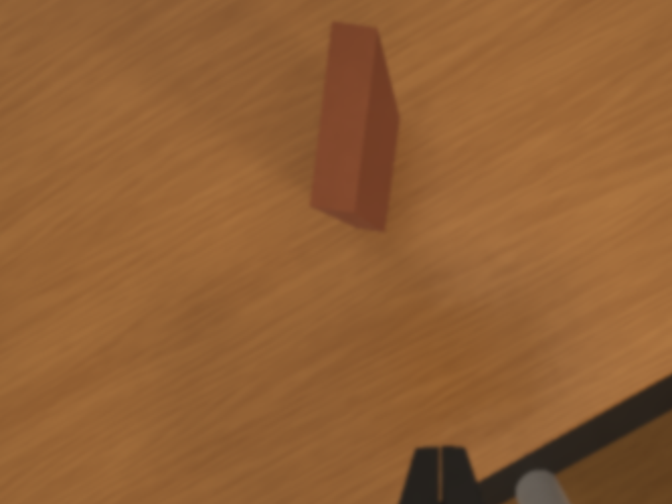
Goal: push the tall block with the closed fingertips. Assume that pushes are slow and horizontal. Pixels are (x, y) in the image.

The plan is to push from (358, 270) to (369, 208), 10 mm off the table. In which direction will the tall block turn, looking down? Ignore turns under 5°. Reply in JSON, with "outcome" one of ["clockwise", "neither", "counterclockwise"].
{"outcome": "neither"}
